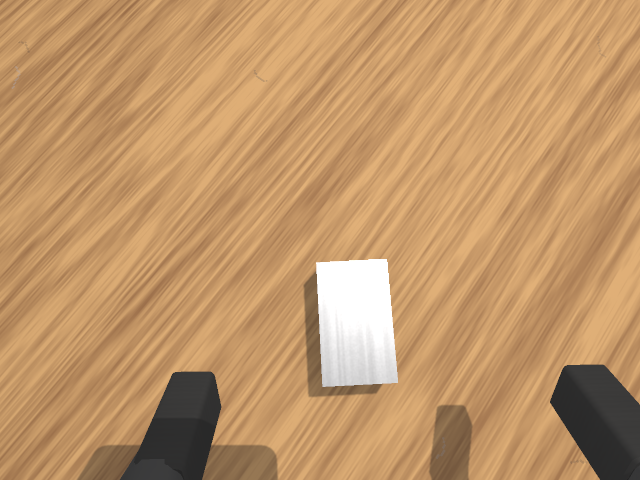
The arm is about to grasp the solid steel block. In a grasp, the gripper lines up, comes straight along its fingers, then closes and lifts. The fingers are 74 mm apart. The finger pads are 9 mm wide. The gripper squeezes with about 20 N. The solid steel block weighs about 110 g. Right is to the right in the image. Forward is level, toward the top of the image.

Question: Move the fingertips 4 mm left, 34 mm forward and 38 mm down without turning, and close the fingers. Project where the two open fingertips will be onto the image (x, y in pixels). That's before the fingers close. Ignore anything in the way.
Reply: (244, 262) and (462, 258)

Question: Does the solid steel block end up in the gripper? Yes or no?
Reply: Yes
